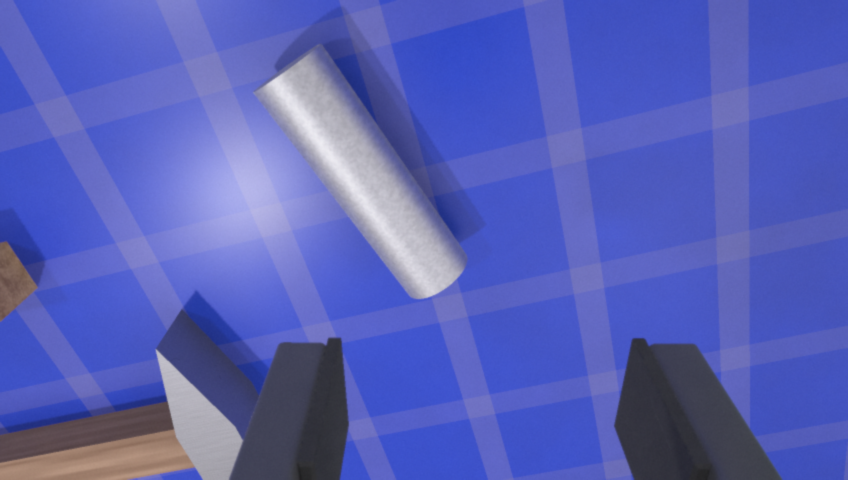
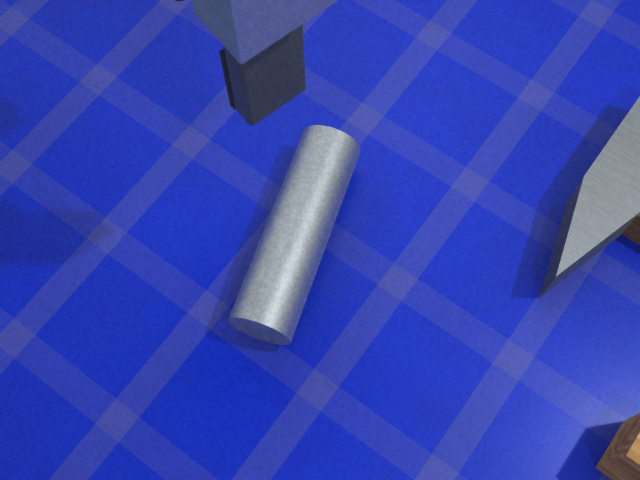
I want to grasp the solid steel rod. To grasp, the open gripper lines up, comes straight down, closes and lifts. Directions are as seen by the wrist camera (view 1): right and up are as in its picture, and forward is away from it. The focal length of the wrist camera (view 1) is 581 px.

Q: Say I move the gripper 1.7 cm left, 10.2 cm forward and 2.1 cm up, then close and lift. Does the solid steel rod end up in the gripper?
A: No

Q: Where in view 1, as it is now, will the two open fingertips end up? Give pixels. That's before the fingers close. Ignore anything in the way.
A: (337, 254) and (478, 254)

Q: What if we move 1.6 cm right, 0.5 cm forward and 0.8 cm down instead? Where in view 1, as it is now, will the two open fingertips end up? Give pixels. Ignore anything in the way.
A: (433, 417) and (696, 418)

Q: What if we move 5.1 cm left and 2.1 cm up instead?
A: (70, 266) and (345, 267)
